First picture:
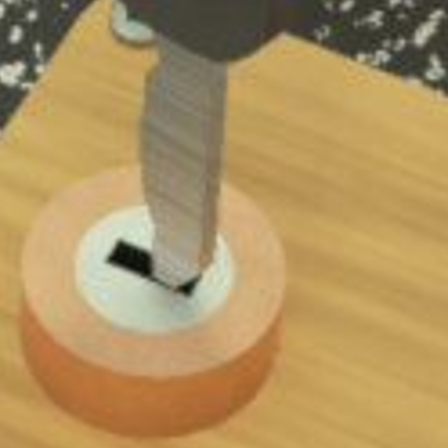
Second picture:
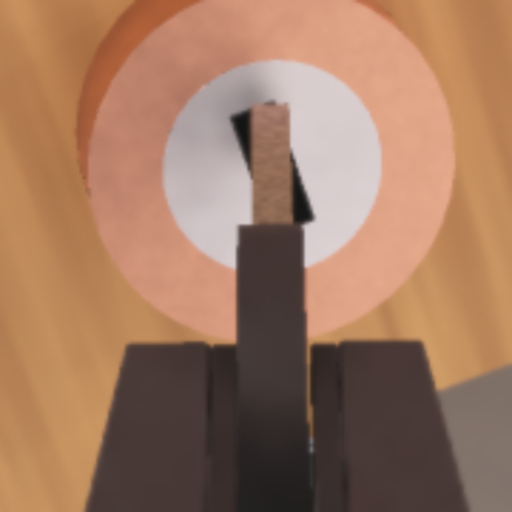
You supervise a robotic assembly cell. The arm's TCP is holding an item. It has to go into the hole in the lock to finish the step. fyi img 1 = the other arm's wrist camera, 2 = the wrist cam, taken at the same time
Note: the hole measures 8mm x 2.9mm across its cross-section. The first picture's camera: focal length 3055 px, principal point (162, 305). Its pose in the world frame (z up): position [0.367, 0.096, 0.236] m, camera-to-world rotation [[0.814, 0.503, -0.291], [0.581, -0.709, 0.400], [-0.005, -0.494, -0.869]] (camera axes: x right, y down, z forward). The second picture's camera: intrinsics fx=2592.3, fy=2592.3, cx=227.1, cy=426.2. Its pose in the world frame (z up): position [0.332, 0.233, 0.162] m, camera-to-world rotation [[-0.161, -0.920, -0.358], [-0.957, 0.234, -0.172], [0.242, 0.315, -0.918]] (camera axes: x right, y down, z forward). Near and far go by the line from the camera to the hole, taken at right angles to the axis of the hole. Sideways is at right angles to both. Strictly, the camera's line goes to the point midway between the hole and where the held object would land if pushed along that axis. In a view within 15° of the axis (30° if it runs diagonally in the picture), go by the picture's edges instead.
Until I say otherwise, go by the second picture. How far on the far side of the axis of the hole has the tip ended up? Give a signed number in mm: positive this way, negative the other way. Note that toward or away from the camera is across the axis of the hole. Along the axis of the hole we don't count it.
-2
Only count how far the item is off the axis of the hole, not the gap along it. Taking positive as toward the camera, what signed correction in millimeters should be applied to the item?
-2 mm
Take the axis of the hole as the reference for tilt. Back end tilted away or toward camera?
away
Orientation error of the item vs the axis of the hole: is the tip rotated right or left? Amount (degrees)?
Right, 10.7°
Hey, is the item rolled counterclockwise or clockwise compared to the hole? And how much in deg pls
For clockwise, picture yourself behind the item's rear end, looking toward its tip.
Clockwise, 16.7°
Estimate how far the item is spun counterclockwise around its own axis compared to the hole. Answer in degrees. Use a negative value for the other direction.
-16.7
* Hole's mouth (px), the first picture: (154, 268)
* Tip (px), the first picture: (171, 275)
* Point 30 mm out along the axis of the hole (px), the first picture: (172, 30)
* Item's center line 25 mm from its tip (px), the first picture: (185, 36)
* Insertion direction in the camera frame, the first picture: [-0.05, 0.59, 0.81]
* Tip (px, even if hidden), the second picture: (272, 140)
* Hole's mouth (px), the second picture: (272, 168)
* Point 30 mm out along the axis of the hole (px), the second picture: (358, 333)
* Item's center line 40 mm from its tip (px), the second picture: (276, 487)
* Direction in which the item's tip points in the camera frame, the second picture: [0.01, -0.49, 0.87]
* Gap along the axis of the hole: 1 mm
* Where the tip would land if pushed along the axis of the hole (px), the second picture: (270, 137)
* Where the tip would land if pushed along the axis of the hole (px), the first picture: (171, 280)
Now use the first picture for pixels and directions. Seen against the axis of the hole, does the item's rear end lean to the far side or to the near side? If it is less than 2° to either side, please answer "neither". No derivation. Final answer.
Far side
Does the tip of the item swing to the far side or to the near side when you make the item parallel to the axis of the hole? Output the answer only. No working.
Far side
